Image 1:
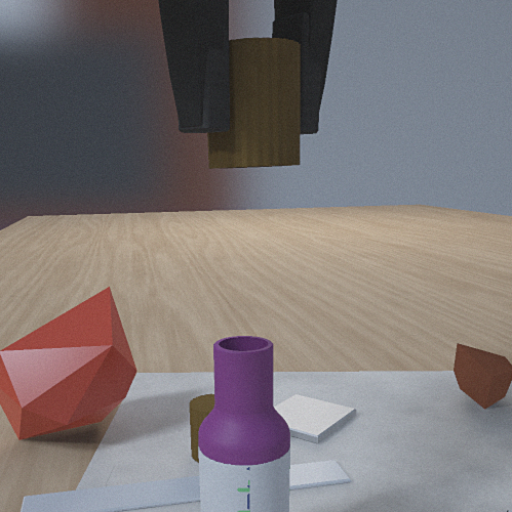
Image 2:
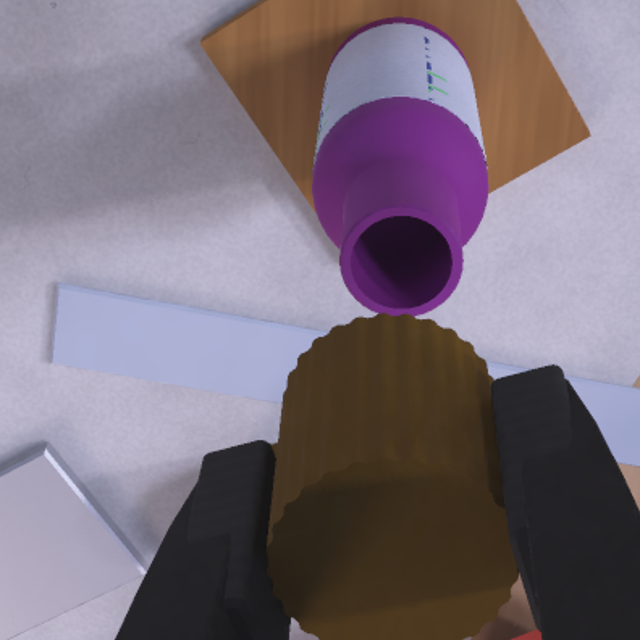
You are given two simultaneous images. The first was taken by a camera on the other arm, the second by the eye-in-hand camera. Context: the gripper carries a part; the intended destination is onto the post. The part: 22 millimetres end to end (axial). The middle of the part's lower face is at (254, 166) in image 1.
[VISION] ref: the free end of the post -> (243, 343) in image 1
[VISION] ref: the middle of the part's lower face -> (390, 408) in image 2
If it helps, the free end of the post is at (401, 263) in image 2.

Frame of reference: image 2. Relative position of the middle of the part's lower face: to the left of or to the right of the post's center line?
Left
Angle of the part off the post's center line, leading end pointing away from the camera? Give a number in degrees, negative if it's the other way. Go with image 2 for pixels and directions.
-1
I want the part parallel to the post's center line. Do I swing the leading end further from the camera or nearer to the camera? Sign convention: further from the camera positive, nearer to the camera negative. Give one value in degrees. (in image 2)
1
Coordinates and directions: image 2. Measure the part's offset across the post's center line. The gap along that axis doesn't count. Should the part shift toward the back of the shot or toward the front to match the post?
Toward the back
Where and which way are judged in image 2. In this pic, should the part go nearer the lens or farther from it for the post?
Farther
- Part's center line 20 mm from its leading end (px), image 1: (252, 58)
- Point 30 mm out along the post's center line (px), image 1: (242, 209)
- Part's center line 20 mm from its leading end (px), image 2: (393, 548)
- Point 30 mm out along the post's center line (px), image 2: (403, 394)
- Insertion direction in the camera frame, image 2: [0.00, -0.50, 0.86]
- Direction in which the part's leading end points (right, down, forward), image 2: [-0.01, -0.53, 0.85]
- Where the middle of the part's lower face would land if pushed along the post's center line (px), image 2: (390, 233)
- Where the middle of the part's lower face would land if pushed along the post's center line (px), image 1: (254, 347)
